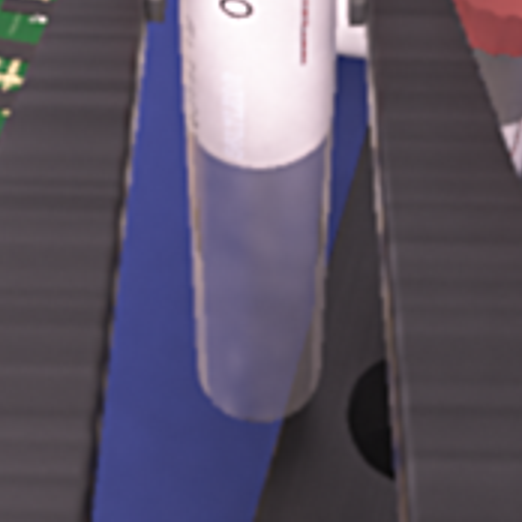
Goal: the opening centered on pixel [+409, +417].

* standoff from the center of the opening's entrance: 9.1 mm
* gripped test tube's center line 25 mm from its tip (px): [259, 266]
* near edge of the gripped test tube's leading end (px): [250, 418]
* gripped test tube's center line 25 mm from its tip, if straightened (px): [261, 286]
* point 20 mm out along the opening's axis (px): [421, 360]
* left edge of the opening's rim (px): [347, 407]
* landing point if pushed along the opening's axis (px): [258, 391]
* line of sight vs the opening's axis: 23 deg
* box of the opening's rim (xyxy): [347, 355, 472, 484]
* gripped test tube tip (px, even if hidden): [259, 366]
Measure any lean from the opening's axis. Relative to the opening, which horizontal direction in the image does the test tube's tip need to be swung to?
Left
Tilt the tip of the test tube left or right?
Left
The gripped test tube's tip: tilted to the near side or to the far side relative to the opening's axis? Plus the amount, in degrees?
7 deg to the near side
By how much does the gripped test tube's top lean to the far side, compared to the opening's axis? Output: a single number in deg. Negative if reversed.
+7
